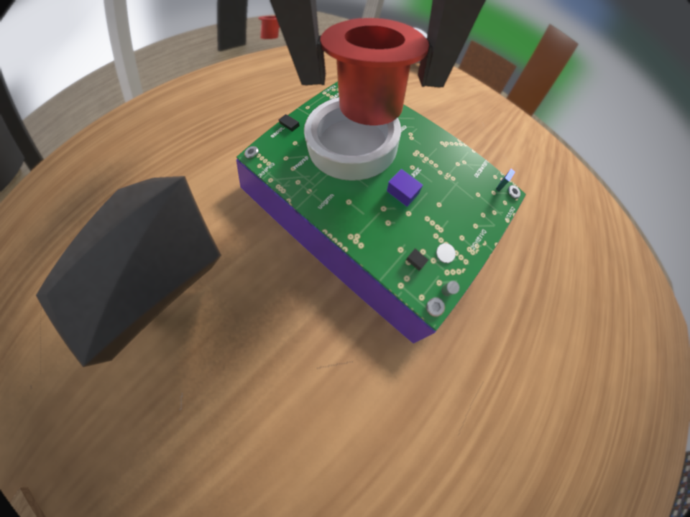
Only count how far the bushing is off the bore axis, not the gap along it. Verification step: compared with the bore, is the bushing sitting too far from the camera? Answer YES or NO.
YES
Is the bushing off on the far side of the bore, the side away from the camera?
Yes
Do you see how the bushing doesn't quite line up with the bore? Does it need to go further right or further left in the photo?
It needs to go further left.
